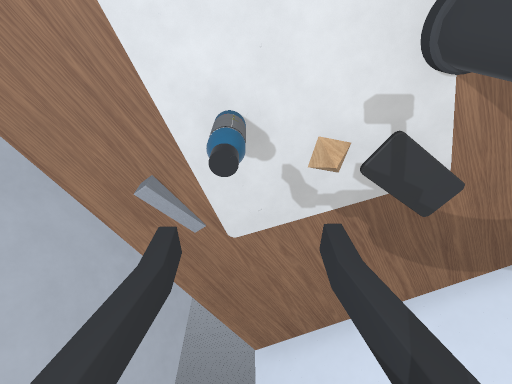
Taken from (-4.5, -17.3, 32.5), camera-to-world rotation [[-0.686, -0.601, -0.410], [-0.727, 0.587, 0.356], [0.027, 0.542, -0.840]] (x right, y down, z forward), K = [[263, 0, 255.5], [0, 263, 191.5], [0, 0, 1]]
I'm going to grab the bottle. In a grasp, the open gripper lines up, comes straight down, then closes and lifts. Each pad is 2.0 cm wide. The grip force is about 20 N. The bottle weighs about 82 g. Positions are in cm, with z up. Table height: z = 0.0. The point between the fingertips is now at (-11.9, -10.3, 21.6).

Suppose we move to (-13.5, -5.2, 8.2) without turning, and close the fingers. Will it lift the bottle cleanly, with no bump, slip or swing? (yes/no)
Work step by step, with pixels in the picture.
Open fingertips: (189, 186) and (262, 185)
Their height above the table: 8.2 cm
Way in: clear.
Between the pads: nothing. They close 1.2 cm to the side of it.
Answer: no

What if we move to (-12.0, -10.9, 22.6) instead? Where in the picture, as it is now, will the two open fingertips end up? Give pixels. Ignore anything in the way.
(183, 249) and (336, 246)

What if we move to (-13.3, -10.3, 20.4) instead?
(202, 239) and (330, 236)

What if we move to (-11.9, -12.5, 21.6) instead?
(205, 218) and (355, 215)

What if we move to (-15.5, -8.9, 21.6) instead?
(211, 282) and (336, 279)

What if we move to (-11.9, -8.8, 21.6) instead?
(163, 254) and (300, 251)

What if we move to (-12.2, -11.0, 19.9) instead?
(197, 217) and (327, 215)

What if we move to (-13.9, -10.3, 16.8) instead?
(215, 208) and (321, 207)

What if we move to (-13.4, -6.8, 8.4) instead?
(197, 178) and (273, 177)
